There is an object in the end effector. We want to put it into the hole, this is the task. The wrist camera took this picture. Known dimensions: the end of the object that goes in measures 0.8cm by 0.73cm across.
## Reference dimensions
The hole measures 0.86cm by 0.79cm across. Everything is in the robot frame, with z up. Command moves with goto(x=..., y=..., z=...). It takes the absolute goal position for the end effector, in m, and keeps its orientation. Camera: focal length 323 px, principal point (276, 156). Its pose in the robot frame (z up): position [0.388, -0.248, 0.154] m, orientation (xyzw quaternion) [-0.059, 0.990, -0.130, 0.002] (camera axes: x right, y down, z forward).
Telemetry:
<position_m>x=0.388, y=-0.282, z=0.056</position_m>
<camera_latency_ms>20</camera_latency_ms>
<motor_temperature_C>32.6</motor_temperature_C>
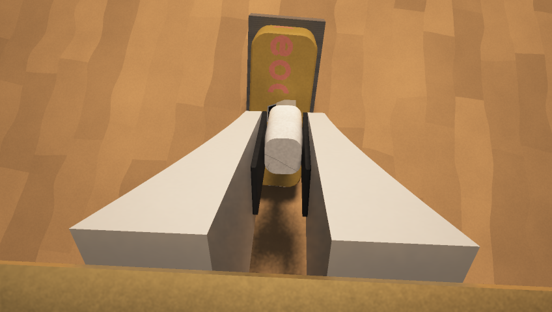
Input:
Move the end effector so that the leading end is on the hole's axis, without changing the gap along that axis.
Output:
goto(x=0.391, y=-0.280, z=0.054)
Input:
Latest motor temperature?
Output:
32.6 C
